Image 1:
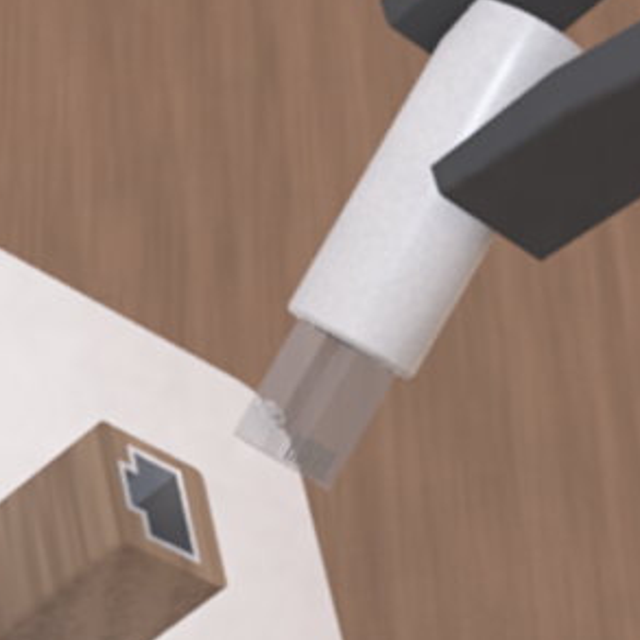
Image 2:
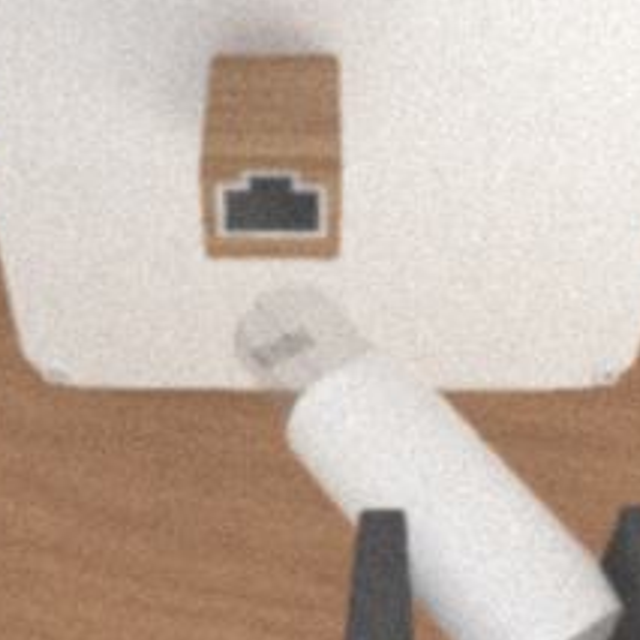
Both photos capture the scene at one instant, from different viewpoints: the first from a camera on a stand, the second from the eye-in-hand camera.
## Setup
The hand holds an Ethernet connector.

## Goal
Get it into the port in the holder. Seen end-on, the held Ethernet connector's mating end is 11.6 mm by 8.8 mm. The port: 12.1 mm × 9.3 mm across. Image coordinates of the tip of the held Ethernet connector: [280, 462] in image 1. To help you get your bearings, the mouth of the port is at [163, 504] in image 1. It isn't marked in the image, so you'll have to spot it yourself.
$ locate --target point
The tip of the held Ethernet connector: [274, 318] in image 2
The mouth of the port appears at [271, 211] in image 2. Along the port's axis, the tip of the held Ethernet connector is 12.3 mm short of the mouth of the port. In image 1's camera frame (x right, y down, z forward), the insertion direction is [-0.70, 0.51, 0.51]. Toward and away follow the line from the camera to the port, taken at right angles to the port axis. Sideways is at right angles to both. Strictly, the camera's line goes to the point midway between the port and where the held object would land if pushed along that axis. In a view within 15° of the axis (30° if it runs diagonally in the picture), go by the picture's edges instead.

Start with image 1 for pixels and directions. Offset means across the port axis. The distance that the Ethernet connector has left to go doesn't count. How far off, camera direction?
5.0 mm too far from the camera.
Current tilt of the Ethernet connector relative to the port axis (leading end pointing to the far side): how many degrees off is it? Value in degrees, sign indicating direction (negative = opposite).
-26
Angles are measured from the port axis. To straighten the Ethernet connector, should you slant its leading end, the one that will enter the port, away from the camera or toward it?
away
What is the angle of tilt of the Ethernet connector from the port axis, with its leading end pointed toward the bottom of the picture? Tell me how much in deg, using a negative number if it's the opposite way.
23
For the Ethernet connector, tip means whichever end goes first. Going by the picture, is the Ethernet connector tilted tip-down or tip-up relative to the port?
tip-down
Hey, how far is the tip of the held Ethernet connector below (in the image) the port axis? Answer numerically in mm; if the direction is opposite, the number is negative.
4.2
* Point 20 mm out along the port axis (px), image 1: [291, 406]
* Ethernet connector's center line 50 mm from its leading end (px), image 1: [508, 68]
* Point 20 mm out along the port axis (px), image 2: [267, 328]
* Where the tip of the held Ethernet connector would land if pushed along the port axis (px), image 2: [276, 249]
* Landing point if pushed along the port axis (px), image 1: [202, 520]
